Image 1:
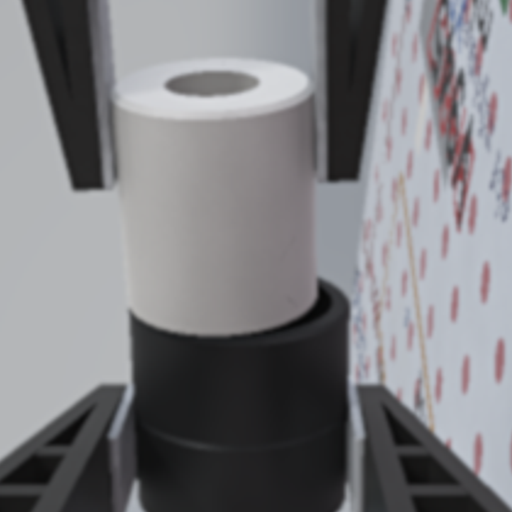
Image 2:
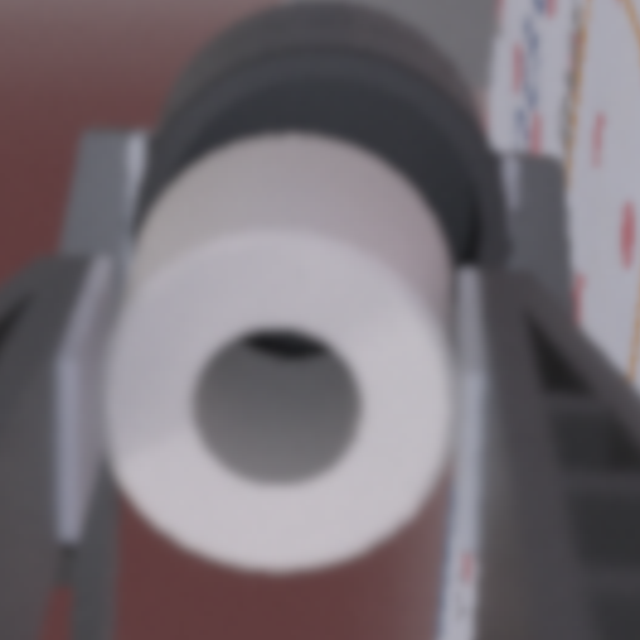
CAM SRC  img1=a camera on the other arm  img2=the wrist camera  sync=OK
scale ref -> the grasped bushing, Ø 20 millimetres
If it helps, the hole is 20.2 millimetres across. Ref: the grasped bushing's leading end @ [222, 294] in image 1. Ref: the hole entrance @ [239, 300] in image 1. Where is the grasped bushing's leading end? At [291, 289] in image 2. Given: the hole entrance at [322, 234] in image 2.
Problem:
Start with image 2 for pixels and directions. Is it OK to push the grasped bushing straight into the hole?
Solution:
No. Swing the grasped bushing's back end 3.7 degrees up in the image, pivoting on its leading end. Move the grasped bushing 1.9 mm right and 3.2 mm up in the image. Then push it straight in.

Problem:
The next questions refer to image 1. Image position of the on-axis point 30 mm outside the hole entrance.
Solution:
[235, 15]

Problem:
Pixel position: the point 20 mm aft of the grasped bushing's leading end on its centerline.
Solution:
[213, 108]

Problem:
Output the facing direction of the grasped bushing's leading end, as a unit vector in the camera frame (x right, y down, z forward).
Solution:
[0.02, 0.87, 0.48]

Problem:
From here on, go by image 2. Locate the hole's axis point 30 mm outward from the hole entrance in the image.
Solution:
[323, 351]

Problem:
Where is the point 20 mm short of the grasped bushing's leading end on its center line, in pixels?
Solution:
[279, 392]

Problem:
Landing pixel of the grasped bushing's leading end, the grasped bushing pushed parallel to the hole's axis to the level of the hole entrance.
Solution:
[292, 282]

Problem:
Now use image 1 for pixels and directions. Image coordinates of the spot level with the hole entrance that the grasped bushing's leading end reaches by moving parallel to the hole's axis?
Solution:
[222, 311]

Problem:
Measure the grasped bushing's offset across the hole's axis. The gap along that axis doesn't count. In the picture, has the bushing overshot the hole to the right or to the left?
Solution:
It has overshot to the left.

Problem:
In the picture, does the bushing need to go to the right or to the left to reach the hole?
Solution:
It needs to go to the right.

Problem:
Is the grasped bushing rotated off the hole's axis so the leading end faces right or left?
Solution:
Right

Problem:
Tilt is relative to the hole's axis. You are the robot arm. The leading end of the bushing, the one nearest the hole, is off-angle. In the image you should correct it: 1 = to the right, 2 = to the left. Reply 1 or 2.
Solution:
2
